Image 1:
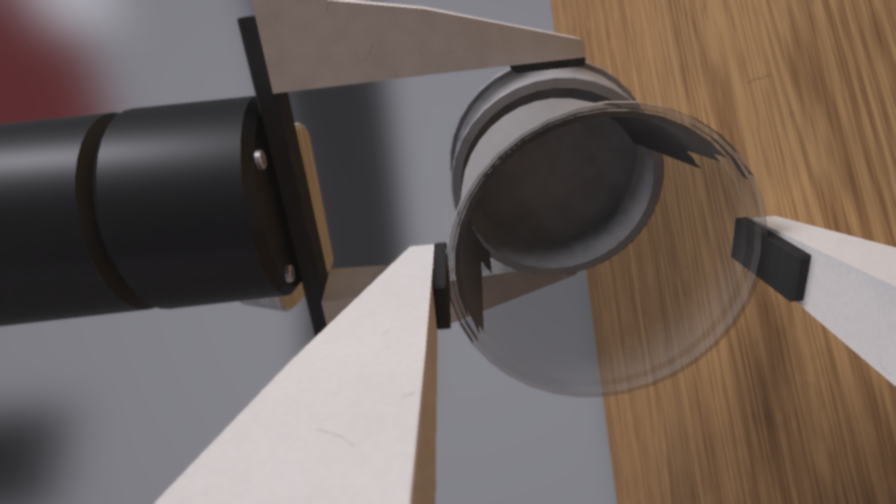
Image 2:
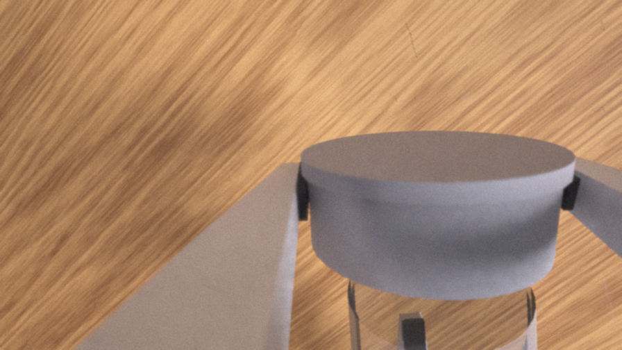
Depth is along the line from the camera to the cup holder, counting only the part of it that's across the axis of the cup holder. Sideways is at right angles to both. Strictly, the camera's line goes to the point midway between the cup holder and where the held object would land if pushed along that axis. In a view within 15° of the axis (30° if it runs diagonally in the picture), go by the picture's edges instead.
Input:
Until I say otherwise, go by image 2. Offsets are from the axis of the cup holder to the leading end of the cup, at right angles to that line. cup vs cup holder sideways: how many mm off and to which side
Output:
3.5 mm, right

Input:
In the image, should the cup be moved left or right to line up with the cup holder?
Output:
Left

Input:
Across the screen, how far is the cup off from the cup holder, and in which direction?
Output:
3.5 mm to the right

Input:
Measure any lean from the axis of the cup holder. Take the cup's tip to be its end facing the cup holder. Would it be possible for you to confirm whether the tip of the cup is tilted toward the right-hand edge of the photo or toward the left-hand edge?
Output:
It is tilted toward the left-hand edge.

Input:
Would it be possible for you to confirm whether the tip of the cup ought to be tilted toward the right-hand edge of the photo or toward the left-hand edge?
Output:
It ought to be tilted toward the right-hand edge.

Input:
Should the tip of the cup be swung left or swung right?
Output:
It should be swung right.

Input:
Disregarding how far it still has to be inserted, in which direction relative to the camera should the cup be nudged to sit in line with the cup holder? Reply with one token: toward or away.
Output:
away

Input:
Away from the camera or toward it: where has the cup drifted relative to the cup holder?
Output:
Toward it

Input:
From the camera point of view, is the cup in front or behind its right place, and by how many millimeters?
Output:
In front, 1.0 mm

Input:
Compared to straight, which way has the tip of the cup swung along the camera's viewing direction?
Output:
Toward the camera

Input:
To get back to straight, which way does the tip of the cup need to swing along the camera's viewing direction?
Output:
Away from the camera

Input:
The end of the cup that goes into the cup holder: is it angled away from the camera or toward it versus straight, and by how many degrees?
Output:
Toward the camera, 6°
